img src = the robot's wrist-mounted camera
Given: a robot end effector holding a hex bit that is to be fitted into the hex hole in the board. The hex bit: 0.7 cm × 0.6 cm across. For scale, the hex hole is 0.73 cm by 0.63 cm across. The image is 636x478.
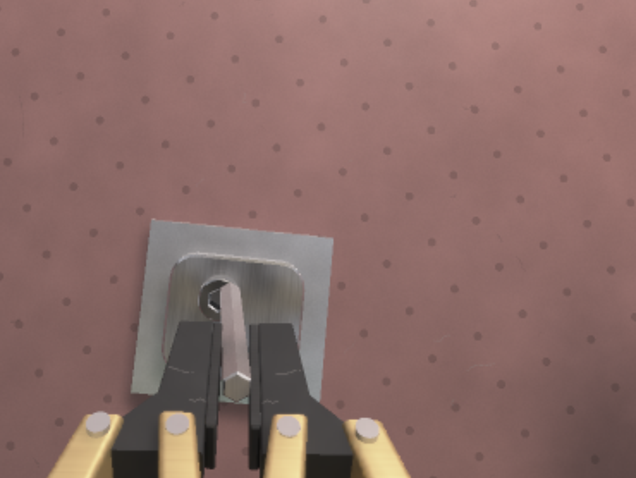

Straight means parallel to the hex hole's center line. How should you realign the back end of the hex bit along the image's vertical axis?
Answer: Tilt it up
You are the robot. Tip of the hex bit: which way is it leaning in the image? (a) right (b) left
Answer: b
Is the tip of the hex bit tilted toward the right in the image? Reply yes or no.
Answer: no
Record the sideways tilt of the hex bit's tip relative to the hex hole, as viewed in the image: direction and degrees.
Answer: Left, 3°
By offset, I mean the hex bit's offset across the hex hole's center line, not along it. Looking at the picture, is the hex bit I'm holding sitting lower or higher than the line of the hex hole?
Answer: higher
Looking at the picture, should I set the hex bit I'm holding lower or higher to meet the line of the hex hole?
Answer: lower
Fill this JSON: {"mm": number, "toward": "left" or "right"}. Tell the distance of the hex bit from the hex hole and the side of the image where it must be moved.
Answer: {"mm": 4, "toward": "left"}
